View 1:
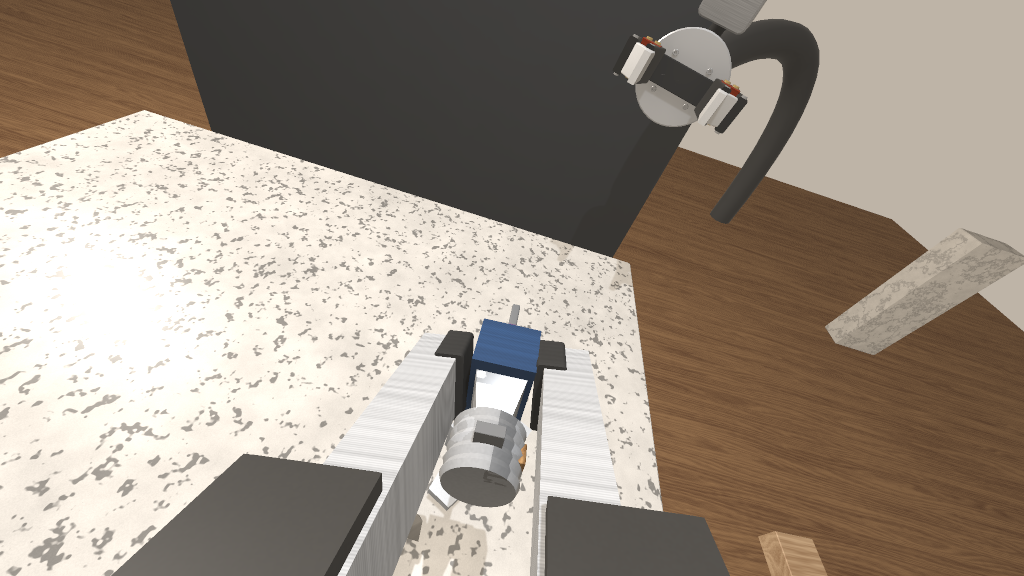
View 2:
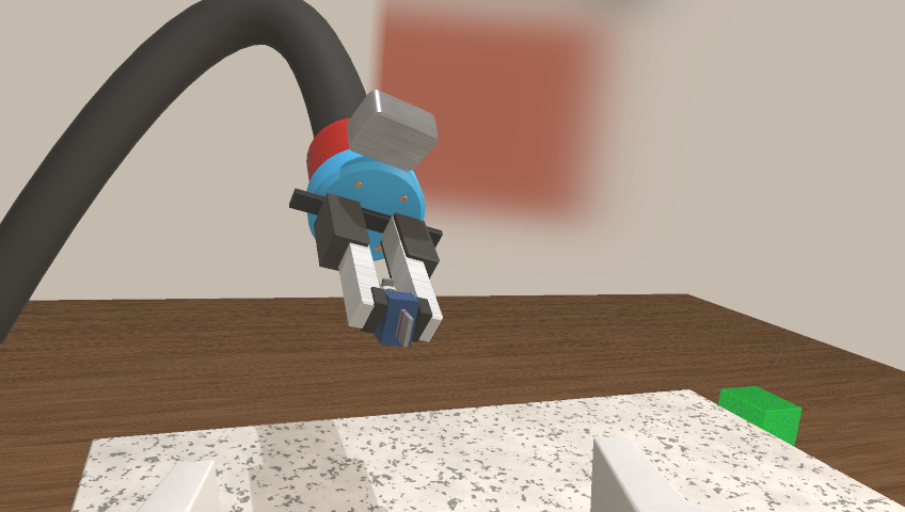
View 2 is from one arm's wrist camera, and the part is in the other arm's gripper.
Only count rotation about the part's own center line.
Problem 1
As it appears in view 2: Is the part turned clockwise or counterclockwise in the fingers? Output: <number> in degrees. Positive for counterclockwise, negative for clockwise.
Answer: 7.3
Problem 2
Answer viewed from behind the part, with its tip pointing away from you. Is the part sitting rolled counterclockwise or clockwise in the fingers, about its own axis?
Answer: clockwise
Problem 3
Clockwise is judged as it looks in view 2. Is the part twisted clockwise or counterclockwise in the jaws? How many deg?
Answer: counterclockwise, 7.3°
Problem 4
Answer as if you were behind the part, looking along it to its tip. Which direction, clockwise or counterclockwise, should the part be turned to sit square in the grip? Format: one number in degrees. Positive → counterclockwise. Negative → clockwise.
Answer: 7.3
